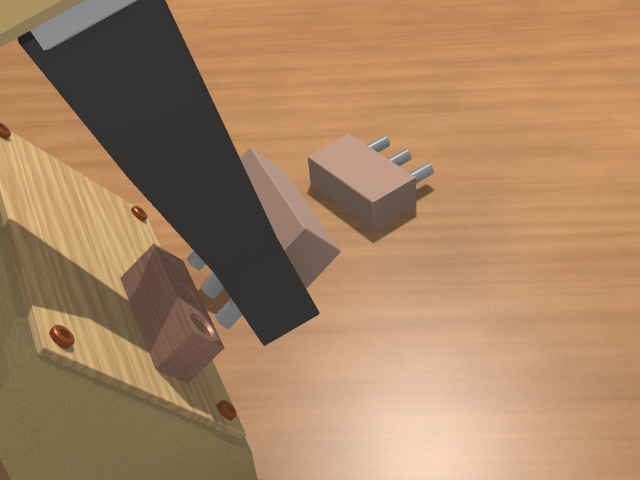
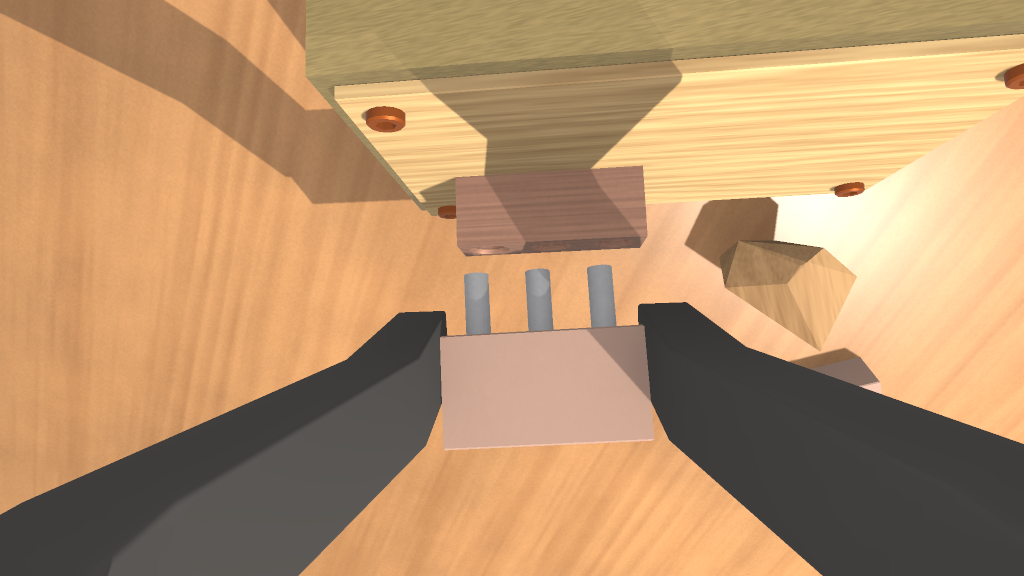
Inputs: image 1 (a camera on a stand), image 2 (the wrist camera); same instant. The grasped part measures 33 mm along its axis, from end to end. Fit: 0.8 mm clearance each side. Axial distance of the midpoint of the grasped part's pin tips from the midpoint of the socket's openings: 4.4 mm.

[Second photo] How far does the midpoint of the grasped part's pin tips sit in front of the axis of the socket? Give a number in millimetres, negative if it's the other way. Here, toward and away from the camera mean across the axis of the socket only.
-2
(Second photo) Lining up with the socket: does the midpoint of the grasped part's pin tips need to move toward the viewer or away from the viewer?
toward
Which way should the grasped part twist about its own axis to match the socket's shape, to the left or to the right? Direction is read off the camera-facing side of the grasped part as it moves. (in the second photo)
left
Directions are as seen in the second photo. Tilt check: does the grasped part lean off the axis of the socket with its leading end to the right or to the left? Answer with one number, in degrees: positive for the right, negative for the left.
-1.1
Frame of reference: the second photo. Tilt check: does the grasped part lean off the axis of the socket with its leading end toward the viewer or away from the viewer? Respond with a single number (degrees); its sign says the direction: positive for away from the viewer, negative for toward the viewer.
2.2
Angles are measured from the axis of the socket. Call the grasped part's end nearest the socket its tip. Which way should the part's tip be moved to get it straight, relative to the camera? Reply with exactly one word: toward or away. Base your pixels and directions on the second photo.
toward
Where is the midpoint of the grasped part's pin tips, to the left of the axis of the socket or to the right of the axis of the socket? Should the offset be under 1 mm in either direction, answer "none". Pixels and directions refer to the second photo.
left
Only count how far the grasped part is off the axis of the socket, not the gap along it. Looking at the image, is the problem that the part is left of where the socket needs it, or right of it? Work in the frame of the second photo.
It's left of it.
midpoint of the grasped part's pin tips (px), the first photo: [207, 291]
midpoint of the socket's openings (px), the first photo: [187, 293]
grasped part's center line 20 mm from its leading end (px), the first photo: [260, 234]
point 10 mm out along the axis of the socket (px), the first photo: [214, 266]
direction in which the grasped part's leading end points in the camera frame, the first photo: [-0.67, 0.72, 0.20]
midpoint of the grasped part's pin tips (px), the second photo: [537, 271]
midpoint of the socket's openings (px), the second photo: [551, 246]
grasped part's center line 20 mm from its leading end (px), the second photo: [543, 374]
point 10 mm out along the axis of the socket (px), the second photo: [553, 298]
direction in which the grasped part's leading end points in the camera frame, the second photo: [-0.05, -0.98, 0.18]
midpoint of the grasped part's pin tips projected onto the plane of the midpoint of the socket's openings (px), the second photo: [536, 249]
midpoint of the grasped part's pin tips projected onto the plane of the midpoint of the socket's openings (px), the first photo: [195, 303]
